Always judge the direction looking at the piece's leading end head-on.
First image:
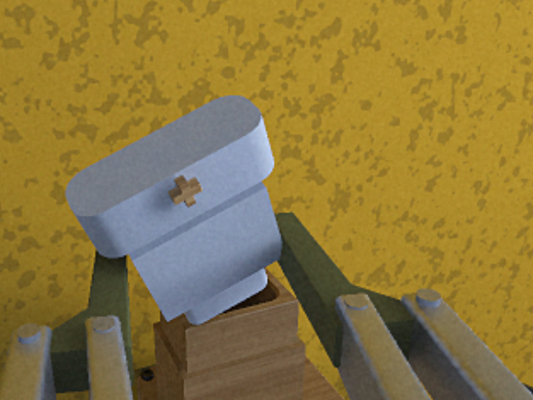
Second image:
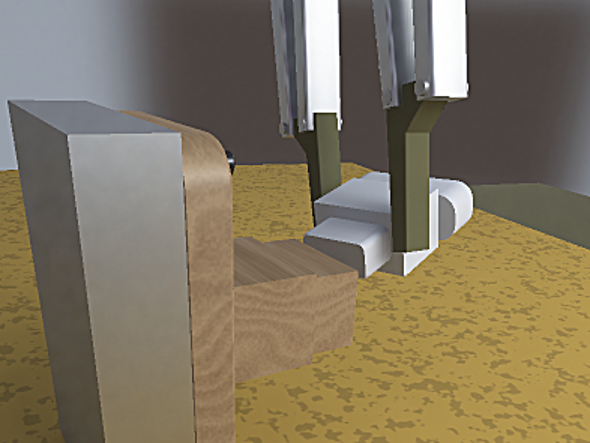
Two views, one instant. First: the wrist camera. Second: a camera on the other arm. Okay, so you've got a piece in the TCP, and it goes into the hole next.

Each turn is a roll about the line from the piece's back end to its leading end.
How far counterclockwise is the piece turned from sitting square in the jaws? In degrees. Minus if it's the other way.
-16
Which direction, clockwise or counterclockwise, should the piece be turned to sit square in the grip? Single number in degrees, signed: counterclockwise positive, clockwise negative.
16
